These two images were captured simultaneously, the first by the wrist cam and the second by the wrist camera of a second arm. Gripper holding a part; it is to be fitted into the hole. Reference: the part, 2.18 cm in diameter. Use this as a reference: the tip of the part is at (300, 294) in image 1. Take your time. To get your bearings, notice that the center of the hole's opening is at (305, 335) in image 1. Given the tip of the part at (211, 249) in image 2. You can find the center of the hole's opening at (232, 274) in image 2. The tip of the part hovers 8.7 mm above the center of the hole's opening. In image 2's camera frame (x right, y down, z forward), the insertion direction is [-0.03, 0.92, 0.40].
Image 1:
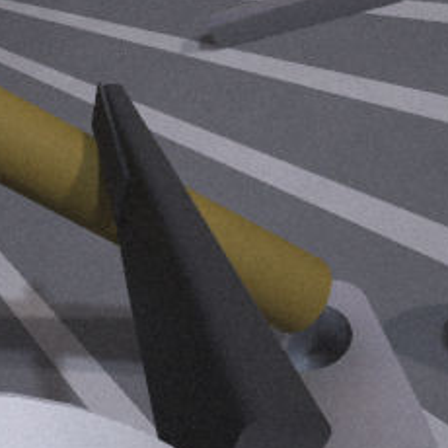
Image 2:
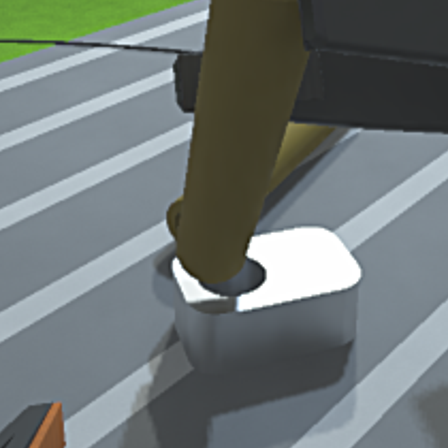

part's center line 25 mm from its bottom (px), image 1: (219, 251)
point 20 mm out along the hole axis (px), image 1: (280, 283)
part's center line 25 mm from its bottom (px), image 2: (219, 213)
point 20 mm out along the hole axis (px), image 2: (231, 219)
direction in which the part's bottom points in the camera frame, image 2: [-0.17, 0.55, 0.82]
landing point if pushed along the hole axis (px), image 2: (212, 273)
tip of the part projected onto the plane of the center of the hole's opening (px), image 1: (310, 316)
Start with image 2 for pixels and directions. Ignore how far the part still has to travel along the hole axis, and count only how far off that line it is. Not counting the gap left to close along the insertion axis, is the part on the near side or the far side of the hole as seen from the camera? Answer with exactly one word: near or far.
far
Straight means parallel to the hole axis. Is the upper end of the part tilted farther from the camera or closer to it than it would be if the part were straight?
closer
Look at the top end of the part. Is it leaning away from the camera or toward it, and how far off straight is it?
Toward the camera, 33 degrees
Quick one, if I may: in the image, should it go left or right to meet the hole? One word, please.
right
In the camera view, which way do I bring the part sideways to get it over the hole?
To the right
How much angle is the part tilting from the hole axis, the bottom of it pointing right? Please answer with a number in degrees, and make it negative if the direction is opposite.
-6
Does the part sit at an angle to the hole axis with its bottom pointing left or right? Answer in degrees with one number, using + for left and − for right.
6
